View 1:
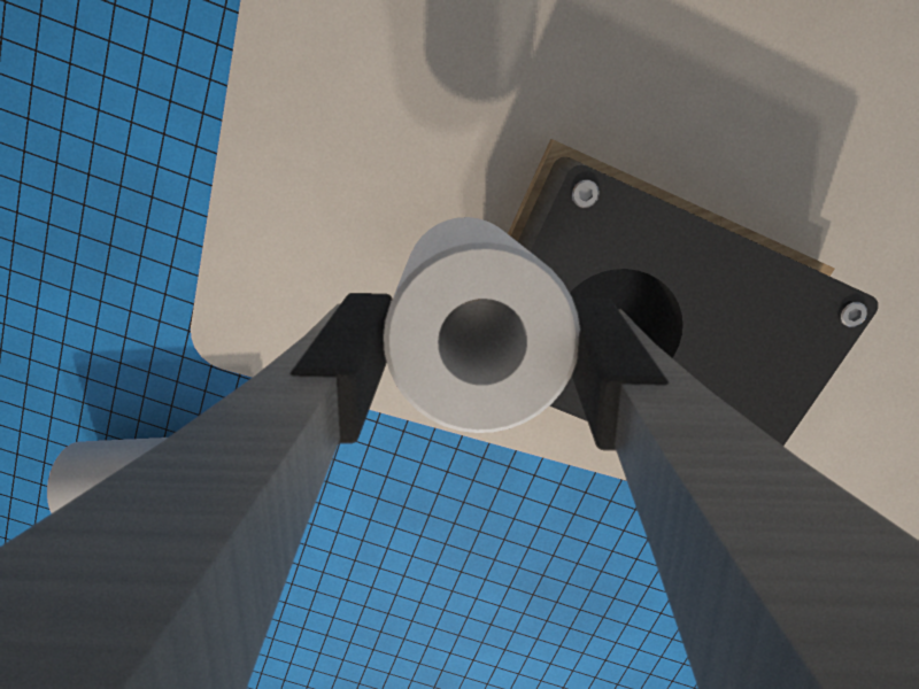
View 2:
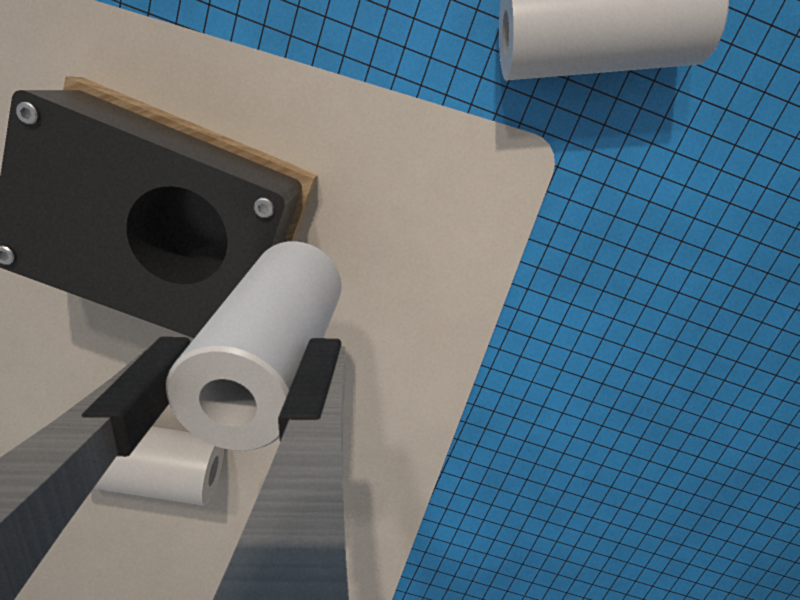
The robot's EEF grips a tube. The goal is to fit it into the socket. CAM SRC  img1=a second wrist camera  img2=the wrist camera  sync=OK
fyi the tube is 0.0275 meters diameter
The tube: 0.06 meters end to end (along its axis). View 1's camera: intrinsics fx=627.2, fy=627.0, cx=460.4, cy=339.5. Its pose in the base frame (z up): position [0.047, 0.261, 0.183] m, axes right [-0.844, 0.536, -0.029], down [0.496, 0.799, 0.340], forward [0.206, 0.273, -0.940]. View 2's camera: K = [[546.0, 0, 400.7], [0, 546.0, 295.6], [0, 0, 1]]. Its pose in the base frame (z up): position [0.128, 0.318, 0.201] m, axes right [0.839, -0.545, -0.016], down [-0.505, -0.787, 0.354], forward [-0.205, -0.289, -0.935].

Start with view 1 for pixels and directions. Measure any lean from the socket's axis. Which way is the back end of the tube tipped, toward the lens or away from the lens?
Toward the lens
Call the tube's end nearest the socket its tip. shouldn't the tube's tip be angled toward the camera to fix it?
yes
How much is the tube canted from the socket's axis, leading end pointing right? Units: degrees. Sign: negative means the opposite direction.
-5
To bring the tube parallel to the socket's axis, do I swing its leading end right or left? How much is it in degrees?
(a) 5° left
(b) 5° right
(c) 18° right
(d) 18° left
b
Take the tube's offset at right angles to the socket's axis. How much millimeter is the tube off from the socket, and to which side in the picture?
30 mm to the left
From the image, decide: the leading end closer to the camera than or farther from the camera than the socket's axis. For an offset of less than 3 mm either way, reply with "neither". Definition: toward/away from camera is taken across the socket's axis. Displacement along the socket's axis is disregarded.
Closer
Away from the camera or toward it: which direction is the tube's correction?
Away from the camera.
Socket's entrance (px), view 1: [617, 331]
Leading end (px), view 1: [465, 277]
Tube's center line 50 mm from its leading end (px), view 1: [478, 325]
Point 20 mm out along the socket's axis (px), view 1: [637, 362]
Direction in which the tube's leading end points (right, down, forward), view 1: [-0.03, -0.25, 0.97]
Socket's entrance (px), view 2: [177, 236]
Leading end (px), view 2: [297, 282]
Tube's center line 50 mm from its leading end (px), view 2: [244, 375]
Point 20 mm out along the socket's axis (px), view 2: [147, 255]
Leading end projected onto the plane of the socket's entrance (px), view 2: [299, 279]
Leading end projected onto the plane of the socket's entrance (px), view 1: [465, 273]
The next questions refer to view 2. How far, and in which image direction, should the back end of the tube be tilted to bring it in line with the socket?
3° to the right
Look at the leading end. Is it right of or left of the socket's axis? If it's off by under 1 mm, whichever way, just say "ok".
Right
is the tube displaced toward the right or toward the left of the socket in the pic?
toward the right
